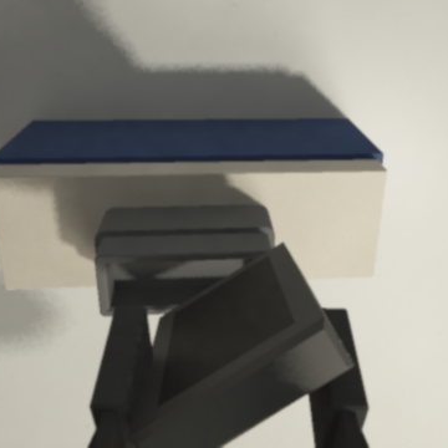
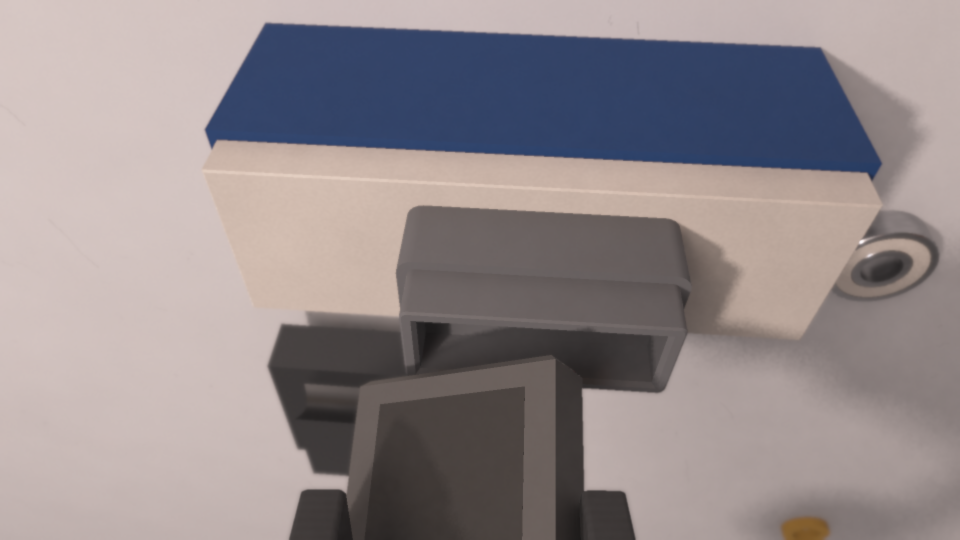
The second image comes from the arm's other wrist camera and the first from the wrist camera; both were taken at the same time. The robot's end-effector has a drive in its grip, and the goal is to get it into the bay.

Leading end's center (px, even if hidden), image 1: (231, 293)
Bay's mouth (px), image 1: (185, 284)
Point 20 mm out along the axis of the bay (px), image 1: (183, 334)
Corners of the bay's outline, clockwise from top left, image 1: (105, 265), (263, 260), (261, 303), (109, 309)
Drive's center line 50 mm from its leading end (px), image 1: (242, 402)
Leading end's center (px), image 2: (466, 375)
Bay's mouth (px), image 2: (538, 356)
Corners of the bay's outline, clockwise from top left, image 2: (415, 324), (669, 339), (652, 385), (419, 371)
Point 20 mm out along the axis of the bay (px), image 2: (537, 459)
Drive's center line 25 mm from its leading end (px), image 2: (457, 527)
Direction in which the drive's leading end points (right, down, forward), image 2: [0.05, -0.90, 0.44]
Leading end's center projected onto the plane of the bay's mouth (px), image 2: (468, 352)
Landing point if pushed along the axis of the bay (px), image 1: (230, 282)
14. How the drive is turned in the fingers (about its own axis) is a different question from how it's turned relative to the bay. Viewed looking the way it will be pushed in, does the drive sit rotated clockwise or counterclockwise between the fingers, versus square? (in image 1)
counterclockwise
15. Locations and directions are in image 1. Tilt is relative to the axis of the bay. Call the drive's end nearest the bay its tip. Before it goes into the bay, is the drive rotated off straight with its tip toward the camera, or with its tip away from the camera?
It's rotated with its tip away from the camera.
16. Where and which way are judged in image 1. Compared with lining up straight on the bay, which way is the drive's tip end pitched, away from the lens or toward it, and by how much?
Away from the lens, 16°
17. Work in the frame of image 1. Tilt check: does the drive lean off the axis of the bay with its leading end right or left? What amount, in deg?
Right, 1°
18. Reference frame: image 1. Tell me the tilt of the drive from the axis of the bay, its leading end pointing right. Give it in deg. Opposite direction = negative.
1
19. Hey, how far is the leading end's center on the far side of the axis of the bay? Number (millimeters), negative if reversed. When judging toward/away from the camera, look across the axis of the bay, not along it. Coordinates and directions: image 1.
-0.1
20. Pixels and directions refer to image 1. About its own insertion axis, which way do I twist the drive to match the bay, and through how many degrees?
Clockwise, through 31 degrees.
